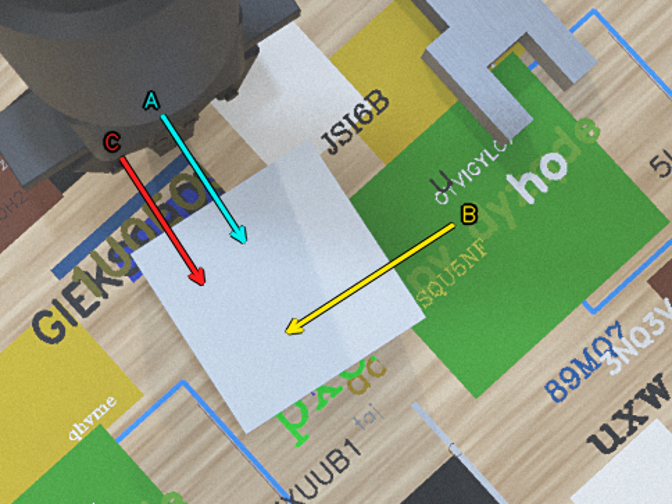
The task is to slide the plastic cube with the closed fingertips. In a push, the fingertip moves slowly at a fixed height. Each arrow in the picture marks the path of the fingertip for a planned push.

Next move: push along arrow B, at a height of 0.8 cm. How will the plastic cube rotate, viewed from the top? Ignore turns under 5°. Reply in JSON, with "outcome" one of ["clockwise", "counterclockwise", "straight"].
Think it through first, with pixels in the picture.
The push goes from (452, 225) to (288, 331).
In the picture, it goes mostly left.
The center of mass is at (275, 292). Projected to the push's height, it's at (273, 296).
The push's line passes below the center of mass.
Pushing left, below the center of mass, turns it clockwise.
Answer: {"outcome": "clockwise"}
